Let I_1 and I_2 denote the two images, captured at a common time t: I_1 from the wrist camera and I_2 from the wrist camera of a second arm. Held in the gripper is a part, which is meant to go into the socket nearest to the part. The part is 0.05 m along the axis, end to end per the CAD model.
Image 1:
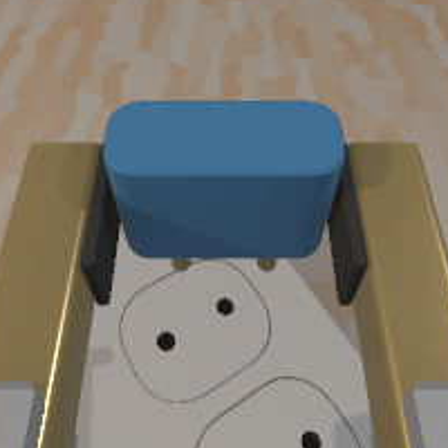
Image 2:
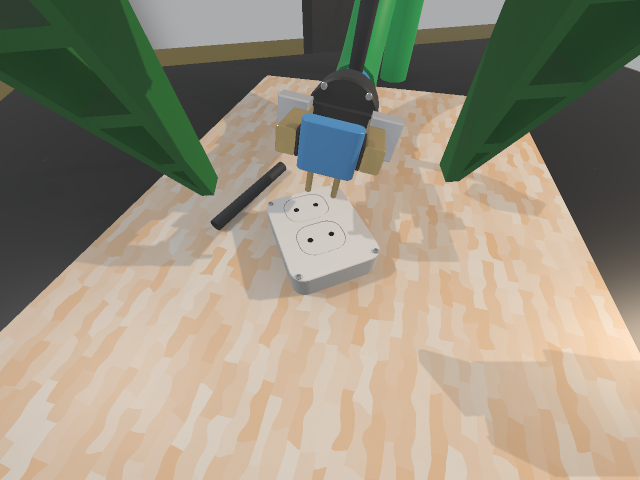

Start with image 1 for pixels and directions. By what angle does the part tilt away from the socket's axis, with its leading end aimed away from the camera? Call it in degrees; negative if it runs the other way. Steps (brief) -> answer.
Leading end at (223, 262)
50 mm back along its center line: (223, 135)
If it were straight, that would be at (262, 100)
The difference has a component of 38.2 px toward the camera
At about 4.25 px/mm, that's 38.2 / 4.25 = 9.0 mm
Its top leans asin(9.0 / 50) = 10° that way, so its leading end points away from the camera
So: 10
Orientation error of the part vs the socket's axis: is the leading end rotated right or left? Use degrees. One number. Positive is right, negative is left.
6
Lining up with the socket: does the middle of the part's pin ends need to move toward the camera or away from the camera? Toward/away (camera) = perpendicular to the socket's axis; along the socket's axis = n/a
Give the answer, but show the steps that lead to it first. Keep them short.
Image 1: leading end at (223, 262), socket at (196, 323)
Image 2: leading end at (320, 193), socket at (320, 237)
Let g be the gap along the axis, d the offset away from image 1's camera, and s the offset to the right in image 1
s ≈ 3.3 mm
In image 1 it looks 12.9 mm out along the axis: 0.45 g + 0.89 d - 0.02 s = 12.9
In image 2 it looks 31.5 mm out along the axis: 0.63 g - 0.72 d + 0.3 s = 31.5
Solving: g = 41.2 mm, d = -6.3 mm
So: away
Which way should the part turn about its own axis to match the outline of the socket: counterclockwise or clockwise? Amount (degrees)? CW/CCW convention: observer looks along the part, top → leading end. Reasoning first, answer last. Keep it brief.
Across its leading end, its midline runs from (172, 262) to (275, 262)
Matched to the socket, that would run from (178, 292) to (266, 235)
So it's rolled about 33° clockwise
So: counterclockwise, 33°
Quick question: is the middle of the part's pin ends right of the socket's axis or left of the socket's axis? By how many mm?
right, 3.3 mm
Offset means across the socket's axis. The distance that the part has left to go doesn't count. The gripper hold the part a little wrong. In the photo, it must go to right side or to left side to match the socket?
Left side
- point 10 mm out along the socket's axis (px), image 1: (200, 304)
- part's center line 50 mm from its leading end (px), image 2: (334, 123)
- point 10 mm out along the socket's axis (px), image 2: (321, 229)
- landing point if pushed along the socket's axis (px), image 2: (320, 230)
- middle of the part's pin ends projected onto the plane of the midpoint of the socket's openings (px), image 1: (203, 350)
